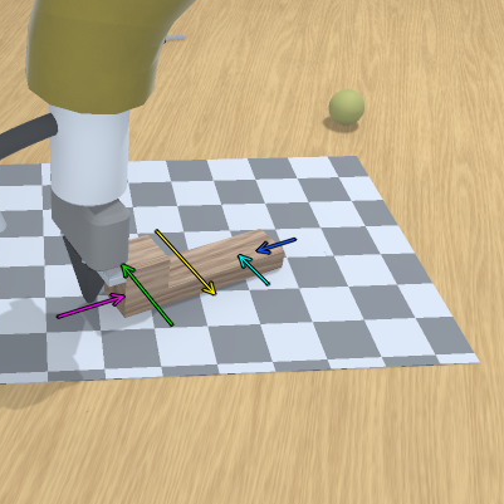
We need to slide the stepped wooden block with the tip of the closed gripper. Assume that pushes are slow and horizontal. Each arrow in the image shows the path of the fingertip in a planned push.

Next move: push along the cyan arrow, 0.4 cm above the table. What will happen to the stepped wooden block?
It slides, and turns counterclockwise by about 20° (seen from above).
